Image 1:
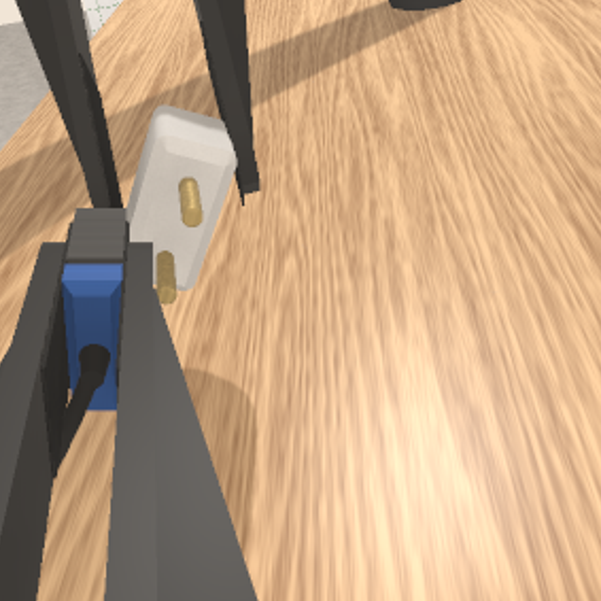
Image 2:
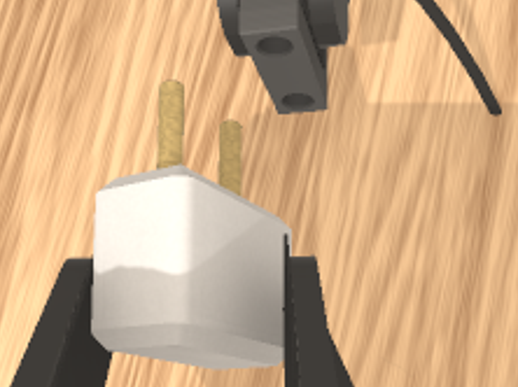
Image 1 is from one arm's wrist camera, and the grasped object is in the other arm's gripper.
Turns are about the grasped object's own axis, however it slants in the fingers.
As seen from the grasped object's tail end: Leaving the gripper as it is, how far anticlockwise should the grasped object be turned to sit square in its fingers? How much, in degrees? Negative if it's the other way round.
-29.9
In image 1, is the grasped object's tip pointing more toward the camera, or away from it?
Toward
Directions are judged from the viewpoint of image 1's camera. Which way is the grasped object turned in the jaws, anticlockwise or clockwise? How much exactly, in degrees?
Clockwise, 29.9°
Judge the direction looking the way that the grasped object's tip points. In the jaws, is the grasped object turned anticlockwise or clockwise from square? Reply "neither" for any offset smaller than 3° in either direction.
Anticlockwise
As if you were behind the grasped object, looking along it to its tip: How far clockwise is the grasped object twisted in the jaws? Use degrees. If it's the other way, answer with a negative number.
-29.9
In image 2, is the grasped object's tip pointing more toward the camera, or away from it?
Away
